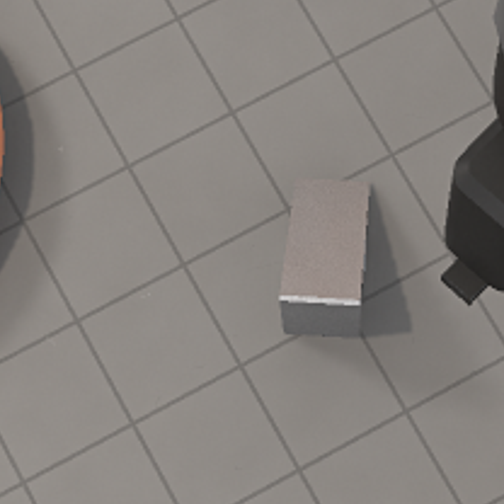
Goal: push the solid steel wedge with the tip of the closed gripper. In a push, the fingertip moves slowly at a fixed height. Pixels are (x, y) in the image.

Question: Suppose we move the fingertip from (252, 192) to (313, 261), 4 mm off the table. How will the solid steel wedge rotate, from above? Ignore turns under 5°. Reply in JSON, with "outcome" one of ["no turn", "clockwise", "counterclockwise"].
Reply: {"outcome": "clockwise"}
